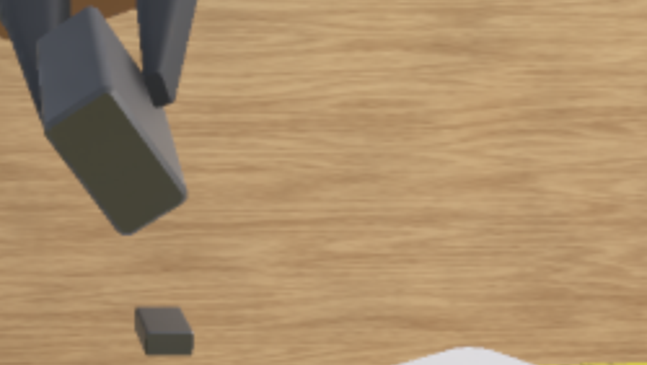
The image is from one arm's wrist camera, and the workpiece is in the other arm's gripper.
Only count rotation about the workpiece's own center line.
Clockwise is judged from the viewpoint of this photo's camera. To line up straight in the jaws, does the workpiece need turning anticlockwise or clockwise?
clockwise

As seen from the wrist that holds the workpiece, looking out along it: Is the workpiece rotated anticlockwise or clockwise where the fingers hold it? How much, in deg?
clockwise, 14°
